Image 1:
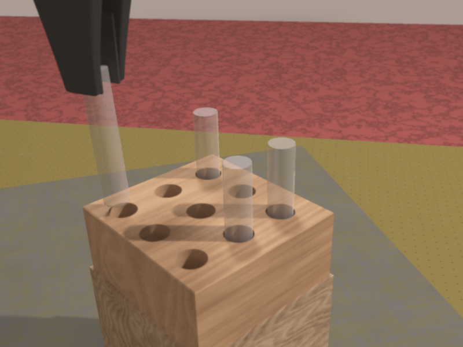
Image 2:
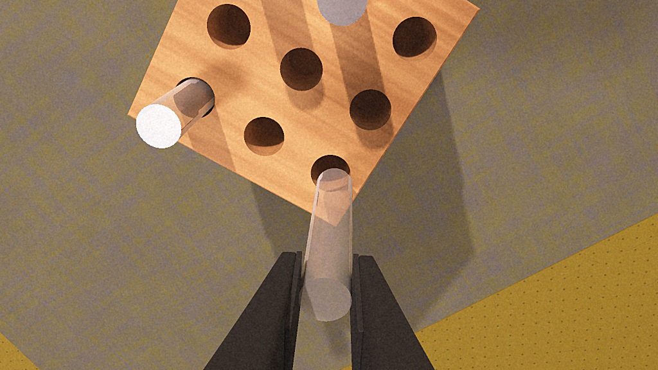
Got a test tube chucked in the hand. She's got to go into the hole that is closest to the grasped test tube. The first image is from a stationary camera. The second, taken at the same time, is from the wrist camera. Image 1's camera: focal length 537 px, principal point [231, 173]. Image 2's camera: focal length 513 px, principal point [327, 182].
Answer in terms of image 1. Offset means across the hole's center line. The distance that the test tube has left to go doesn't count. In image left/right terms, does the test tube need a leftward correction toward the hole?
No

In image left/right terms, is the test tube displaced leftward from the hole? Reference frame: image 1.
Yes

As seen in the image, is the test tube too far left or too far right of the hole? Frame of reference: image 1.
Too far left

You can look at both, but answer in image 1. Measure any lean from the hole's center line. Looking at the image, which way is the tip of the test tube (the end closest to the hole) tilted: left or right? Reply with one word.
right

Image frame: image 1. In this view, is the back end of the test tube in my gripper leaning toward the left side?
Yes

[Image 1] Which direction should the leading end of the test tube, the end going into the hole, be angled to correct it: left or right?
left

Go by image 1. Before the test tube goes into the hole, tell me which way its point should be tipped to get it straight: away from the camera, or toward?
Away

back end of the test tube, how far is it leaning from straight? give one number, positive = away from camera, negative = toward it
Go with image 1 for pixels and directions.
+2°
